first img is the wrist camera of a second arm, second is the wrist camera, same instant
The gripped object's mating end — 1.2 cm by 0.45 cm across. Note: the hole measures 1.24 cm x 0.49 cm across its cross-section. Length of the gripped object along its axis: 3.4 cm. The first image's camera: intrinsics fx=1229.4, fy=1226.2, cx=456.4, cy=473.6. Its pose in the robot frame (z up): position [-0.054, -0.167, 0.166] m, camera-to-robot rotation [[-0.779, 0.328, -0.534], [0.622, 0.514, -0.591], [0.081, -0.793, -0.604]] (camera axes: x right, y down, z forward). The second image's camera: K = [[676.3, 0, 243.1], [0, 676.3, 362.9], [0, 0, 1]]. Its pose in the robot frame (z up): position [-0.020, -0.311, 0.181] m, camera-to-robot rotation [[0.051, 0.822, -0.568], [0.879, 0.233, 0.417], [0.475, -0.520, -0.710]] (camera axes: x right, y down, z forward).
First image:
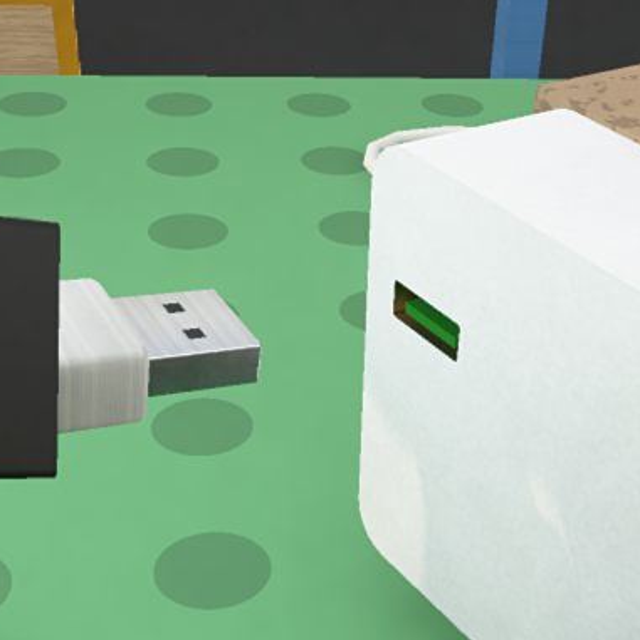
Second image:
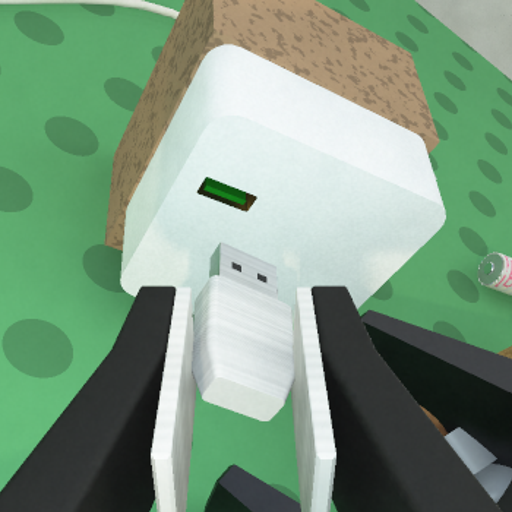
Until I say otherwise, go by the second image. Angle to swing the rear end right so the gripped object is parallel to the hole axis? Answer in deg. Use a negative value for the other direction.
2.1
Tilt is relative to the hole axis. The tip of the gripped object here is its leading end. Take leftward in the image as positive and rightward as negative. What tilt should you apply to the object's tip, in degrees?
2.1°
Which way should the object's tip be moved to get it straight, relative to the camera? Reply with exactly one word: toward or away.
toward
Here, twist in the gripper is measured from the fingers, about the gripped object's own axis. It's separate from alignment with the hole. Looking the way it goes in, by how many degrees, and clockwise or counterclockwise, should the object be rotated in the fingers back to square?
It should be rotated 28.9° counterclockwise back to square.
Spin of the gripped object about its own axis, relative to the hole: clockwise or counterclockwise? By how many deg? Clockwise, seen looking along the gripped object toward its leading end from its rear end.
Clockwise, 0.7°
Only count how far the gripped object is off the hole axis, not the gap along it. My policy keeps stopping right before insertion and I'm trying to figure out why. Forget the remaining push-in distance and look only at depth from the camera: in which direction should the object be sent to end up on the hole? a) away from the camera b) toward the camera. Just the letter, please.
a
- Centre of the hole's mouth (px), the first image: [425, 320]
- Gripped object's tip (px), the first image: [236, 334]
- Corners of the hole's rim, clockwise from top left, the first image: [394, 278], [460, 325], [456, 363], [392, 315]
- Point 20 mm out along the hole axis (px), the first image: [273, 368]
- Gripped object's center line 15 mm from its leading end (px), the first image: [89, 351]
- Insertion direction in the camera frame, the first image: [0.79, -0.32, 0.53]
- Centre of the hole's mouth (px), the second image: [227, 194]
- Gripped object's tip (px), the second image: [243, 262]
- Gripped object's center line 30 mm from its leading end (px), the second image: [243, 379]
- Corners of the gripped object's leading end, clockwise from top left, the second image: [220, 240], [277, 265], [265, 282], [209, 258]
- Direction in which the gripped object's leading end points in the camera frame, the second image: [0.00, -0.72, 0.69]
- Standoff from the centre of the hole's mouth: 24.3 mm
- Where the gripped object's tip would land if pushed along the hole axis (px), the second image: [238, 176]
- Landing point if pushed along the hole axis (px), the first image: [427, 277]
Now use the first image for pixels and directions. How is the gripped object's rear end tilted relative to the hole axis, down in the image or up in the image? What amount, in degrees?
Up, 9.3°
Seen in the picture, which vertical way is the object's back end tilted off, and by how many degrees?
Up, 9.3°
